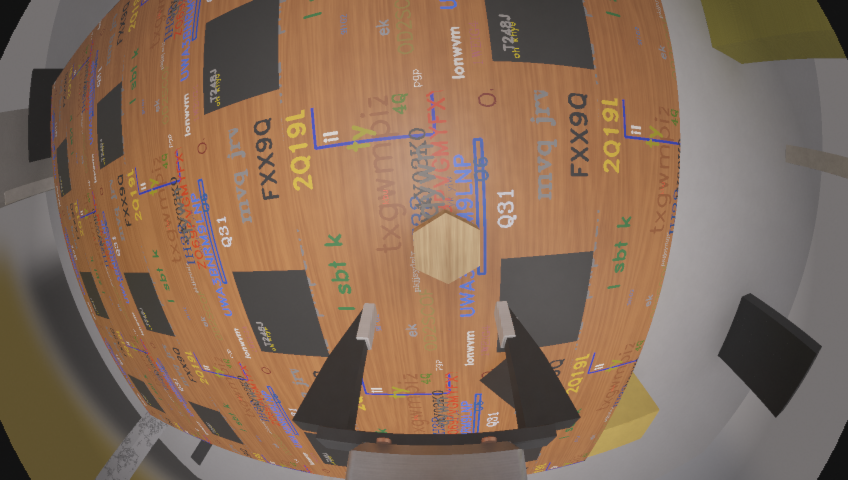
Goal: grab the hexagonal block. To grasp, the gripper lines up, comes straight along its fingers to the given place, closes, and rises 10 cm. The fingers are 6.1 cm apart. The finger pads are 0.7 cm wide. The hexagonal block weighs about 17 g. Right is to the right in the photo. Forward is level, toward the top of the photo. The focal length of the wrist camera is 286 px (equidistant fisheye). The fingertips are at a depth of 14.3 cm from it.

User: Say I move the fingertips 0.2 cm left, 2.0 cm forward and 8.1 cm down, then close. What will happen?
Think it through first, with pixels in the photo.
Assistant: Open fingertips: (391, 228) and (473, 227)
Their height above the table: 0.9 cm
Way in: a finger hits the hexagonal block at (479, 236).
Answer: A finger hits the hexagonal block on the way in.

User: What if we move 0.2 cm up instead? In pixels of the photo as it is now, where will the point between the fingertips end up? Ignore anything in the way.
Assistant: (435, 311)

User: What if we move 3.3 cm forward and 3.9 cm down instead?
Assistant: (435, 225)

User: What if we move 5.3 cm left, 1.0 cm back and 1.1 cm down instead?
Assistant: (343, 310)

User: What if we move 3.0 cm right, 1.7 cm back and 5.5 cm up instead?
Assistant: (510, 413)

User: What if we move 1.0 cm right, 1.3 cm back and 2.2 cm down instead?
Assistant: (451, 308)

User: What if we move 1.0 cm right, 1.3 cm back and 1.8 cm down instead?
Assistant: (451, 311)

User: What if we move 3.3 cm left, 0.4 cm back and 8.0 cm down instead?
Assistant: (391, 258)
